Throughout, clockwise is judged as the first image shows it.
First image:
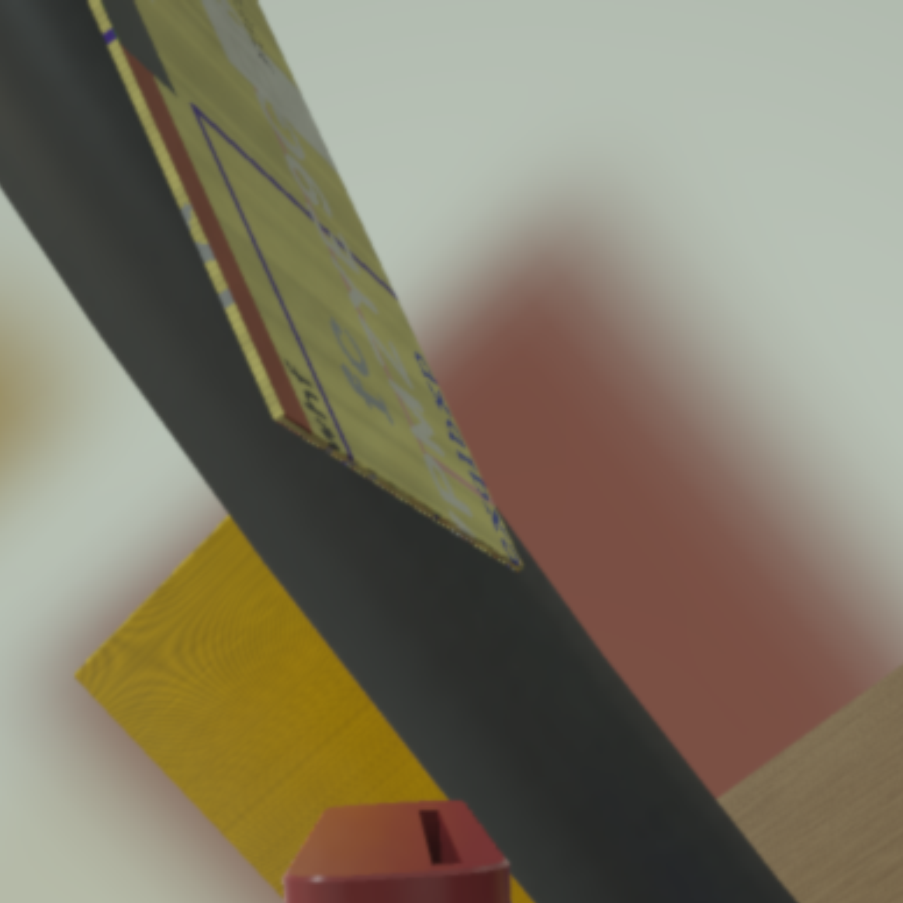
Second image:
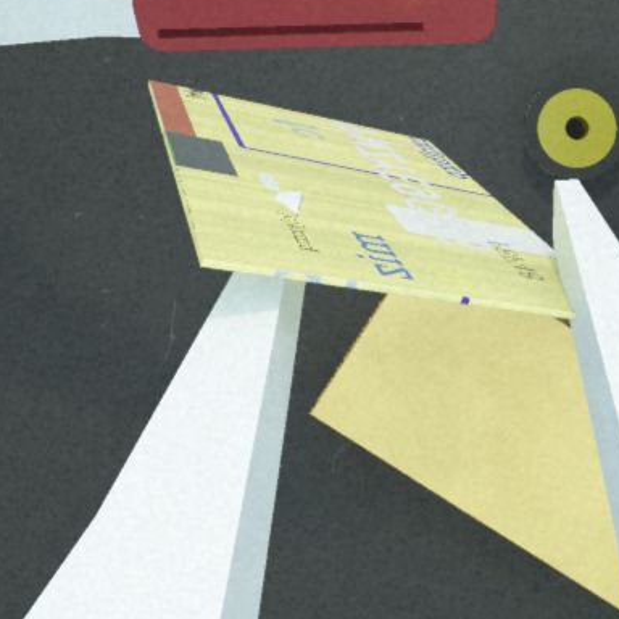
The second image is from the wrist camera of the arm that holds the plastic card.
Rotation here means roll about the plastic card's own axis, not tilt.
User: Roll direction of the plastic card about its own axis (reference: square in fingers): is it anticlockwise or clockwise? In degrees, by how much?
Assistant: Anticlockwise, 19.2°
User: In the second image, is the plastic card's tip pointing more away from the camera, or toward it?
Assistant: Away
